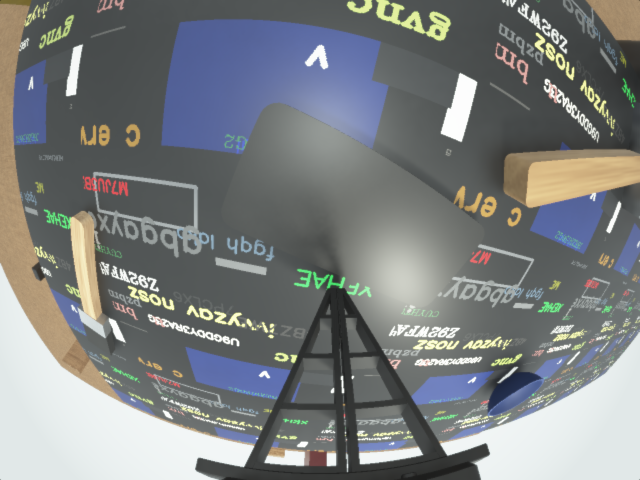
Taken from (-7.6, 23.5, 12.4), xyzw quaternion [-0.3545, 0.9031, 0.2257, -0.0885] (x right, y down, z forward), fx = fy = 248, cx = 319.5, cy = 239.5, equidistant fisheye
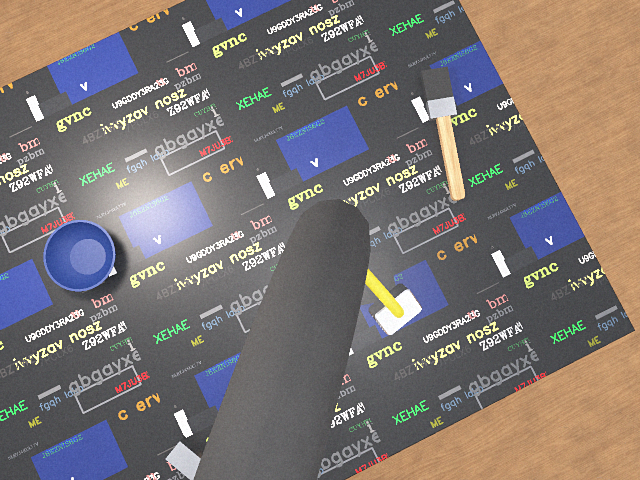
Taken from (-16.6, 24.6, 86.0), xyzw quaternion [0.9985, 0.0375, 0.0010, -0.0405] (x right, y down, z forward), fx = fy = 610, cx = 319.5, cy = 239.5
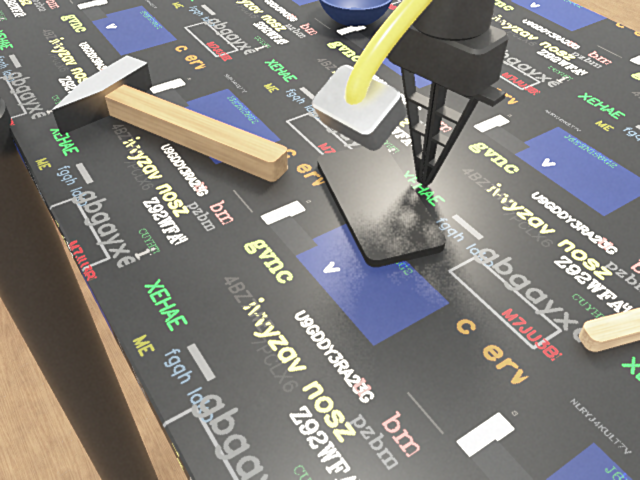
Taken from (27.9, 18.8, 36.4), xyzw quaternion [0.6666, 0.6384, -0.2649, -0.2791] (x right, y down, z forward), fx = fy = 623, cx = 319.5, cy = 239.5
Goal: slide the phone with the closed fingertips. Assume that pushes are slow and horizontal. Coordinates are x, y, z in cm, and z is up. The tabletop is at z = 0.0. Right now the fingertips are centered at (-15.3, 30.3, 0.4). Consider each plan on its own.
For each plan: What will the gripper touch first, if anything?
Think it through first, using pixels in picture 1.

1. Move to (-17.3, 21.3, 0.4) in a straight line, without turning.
Path of the gripper's tip: (335, 293) to (465, 217)
Height above the table: 0.4 cm to 0.4 cm
After 1.0 cm, a finger hits the phone at (361, 284).
Answer: The phone

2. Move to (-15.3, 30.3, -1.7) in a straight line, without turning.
Path of the gripper's tip: (335, 293) to (334, 273)
Height above the table: 0.4 cm to -1.7 cm
After 0.4 cm, a finger hits the table at (336, 283).
Answer: The table

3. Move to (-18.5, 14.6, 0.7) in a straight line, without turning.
Path of the gripper's tip: (335, 293) to (541, 164)
Height above the table: 0.4 cm to 0.7 cm
After 1.0 cm, a finger hits the phone at (361, 284).
Answer: The phone
